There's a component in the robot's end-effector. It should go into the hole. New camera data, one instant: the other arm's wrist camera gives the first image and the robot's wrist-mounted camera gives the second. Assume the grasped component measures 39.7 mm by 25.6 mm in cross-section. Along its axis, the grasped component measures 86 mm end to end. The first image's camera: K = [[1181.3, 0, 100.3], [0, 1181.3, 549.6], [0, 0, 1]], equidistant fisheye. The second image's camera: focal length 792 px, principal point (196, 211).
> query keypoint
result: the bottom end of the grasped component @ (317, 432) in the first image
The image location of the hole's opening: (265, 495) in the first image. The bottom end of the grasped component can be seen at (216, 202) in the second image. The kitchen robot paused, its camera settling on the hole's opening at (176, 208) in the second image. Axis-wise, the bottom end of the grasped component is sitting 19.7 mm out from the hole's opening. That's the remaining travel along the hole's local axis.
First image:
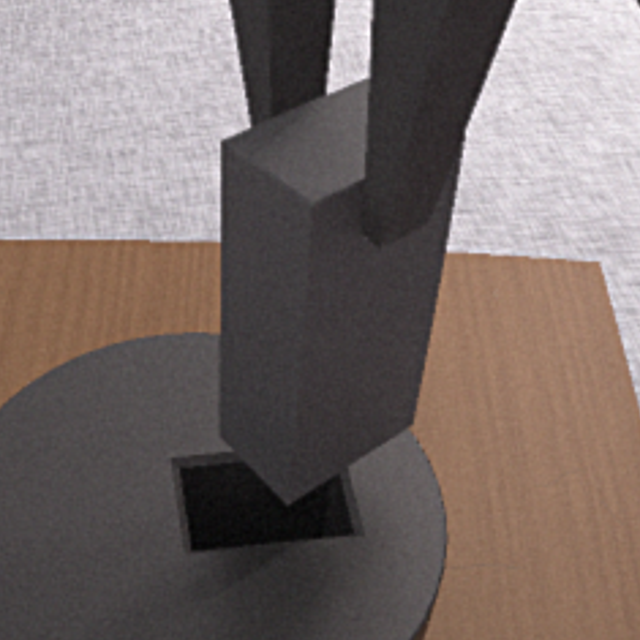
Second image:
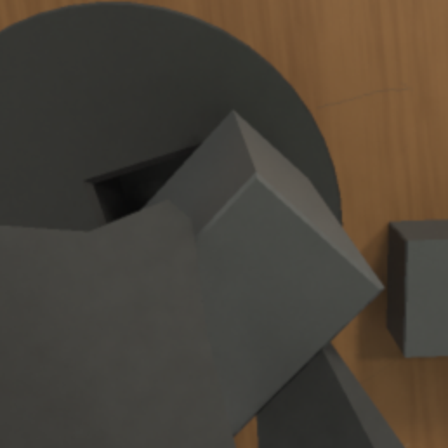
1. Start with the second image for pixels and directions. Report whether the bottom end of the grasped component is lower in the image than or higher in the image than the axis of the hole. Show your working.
Tip at (216, 202), hole at (176, 208)
Gap along the axis ≈ 19.7 mm
Pushed straight in, it lands at (215, 186)
Its miss has a component of 21.5 px up in the image
Scale that way ≈ 3.53 px/mm
Offset = 21.5 / 3.53 = 6.1 mm
=> Higher
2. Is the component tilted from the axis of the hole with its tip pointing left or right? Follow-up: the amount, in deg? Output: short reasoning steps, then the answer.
Tip at (216, 202)
50 mm back along its center line: (221, 258)
If it were straight, that would be at (221, 258)
The difference has a component of 0.0 px right
At about 5.25 px/mm, that's 0.0 / 5.25 = 0.0 mm
Its back end leans asin(0.0 / 50) = 0° that way
=> 0 deg
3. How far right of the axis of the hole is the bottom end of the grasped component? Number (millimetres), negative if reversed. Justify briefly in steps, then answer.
Tip at (216, 202), hole at (176, 208)
Gap along the axis ≈ 19.7 mm
Pushed straight in, it lands at (215, 186)
Its miss has a component of 38.7 px right
Scale that way ≈ 3.61 px/mm
Offset = 38.7 / 3.61 = 10.7 mm
=> 10.7
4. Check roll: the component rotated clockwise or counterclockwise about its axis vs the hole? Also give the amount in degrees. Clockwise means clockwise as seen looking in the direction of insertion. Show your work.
Across its tip, its midline runs from (165, 256) to (269, 145)
Matched to the hole, that would run from (144, 224) to (290, 179)
So it's rolled about 30° counterclockwise
=> Counterclockwise, 30 deg
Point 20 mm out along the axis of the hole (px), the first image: (269, 444)
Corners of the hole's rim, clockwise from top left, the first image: (178, 462), (335, 447), (355, 530), (191, 547)
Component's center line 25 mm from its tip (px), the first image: (324, 359)
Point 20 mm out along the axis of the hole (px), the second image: (174, 225)
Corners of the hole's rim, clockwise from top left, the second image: (91, 185), (232, 140), (260, 230), (122, 272)
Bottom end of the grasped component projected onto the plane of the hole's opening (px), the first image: (311, 483)
